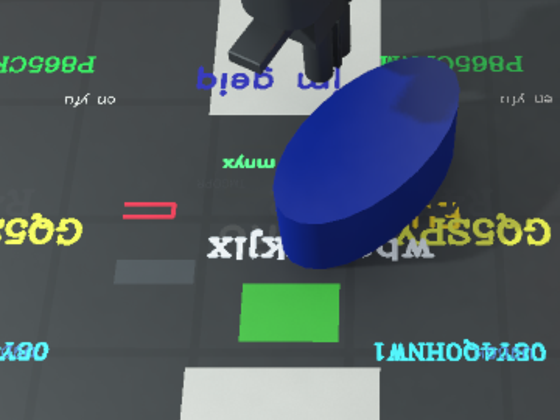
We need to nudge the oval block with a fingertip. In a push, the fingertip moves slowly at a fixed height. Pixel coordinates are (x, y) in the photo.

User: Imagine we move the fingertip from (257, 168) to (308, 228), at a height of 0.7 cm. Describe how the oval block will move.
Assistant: It slides, and turns counterclockwise by about 25° (seen from above).
